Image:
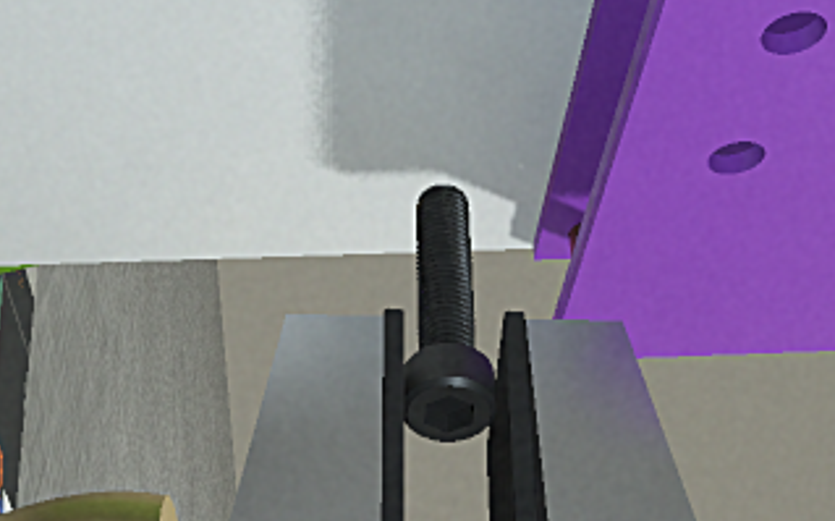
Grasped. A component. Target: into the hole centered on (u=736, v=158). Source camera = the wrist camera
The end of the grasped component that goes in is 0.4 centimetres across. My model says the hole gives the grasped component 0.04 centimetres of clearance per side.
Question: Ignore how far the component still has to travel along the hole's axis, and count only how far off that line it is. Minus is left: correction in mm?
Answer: 23.0 mm
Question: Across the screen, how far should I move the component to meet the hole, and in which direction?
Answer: 23.0 mm to the right
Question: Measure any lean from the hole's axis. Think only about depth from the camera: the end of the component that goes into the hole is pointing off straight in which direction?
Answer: Away from the camera
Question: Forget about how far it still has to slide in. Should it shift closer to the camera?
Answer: No
